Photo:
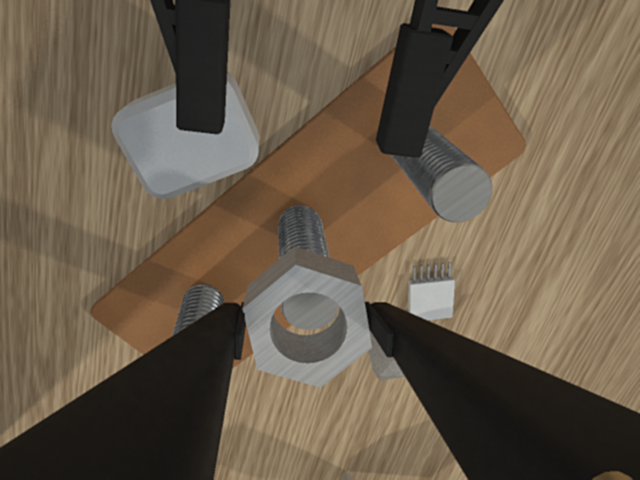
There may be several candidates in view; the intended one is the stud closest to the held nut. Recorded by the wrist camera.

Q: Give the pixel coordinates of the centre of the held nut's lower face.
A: (306, 303)
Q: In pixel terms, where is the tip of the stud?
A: (310, 307)
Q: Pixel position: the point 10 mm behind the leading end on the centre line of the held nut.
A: (307, 317)
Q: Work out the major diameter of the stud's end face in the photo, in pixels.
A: 55 px
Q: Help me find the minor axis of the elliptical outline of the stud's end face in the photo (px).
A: 45 px
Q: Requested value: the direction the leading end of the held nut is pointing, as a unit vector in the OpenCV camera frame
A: [-0.06, -0.28, 0.96]
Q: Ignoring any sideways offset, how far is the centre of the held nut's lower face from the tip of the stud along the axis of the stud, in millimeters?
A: 11 mm
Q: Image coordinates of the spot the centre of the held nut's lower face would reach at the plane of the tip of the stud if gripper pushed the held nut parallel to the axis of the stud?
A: (304, 284)
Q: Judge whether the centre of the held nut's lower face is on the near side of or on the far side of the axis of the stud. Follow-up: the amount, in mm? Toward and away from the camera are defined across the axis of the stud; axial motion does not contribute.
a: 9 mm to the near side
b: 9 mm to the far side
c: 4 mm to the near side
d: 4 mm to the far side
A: a
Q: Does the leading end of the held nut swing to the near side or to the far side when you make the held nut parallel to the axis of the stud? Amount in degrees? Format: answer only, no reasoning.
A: near side, 10.5°
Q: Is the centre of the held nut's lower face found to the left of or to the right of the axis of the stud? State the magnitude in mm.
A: left, 1 mm
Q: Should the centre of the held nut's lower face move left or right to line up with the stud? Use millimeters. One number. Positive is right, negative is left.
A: +1
